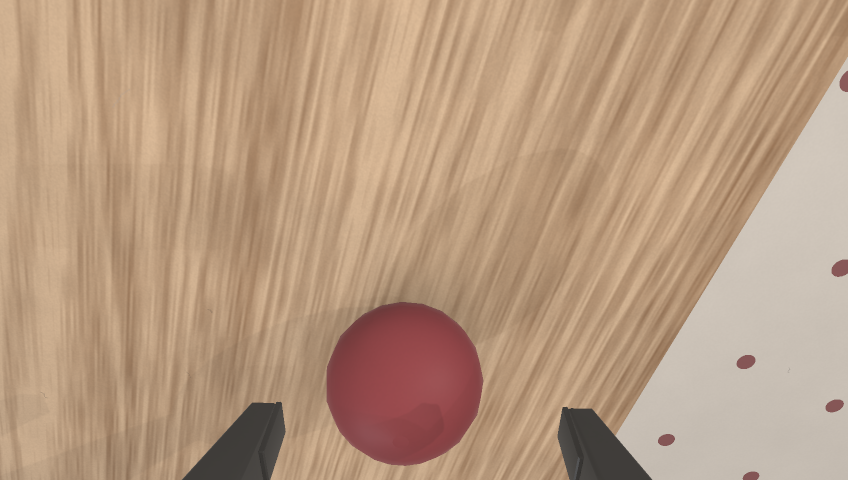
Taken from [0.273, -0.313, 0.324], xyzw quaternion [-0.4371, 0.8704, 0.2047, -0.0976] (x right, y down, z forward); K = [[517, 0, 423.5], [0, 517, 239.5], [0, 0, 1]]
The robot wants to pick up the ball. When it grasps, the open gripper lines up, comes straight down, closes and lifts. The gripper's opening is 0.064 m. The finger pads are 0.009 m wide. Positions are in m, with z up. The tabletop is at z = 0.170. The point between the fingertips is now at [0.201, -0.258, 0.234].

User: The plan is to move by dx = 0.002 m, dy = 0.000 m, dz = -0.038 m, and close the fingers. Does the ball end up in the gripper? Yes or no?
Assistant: No
